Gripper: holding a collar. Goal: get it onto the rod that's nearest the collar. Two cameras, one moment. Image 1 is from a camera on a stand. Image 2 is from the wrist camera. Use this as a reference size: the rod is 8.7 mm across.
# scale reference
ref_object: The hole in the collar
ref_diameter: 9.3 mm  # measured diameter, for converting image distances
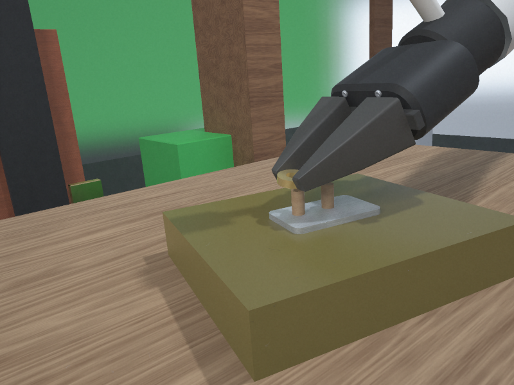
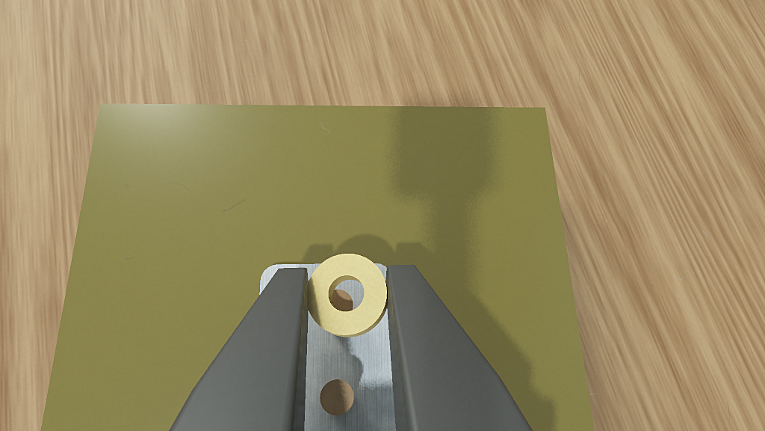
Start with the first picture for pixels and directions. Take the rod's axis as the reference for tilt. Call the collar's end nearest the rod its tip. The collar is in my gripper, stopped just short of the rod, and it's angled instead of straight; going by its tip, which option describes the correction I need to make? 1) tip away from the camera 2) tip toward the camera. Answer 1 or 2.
2
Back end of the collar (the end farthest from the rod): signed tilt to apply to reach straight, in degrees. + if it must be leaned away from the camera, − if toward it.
8.1°
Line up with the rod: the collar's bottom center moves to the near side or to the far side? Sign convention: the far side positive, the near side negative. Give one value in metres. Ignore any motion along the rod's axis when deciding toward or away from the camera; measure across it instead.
-0.0022
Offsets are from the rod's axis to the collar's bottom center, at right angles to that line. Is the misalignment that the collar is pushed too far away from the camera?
Yes
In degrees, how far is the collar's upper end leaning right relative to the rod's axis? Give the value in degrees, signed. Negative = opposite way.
4.6
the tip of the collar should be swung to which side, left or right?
right
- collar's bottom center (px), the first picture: (292, 182)
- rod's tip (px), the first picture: (297, 189)
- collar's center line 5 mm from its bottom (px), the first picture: (293, 175)
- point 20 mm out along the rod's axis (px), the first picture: (296, 160)
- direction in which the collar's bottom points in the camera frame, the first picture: [0.00, 0.91, 0.41]
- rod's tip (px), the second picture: (337, 305)
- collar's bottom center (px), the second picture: (349, 297)
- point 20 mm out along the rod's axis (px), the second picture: (335, 291)
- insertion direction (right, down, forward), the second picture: [-0.06, 0.33, 0.94]
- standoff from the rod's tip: 0.0044 m
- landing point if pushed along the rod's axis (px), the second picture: (349, 299)
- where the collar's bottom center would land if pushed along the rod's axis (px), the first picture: (293, 189)
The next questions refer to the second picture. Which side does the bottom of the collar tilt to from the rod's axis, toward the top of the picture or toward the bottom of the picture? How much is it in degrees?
0.2° up
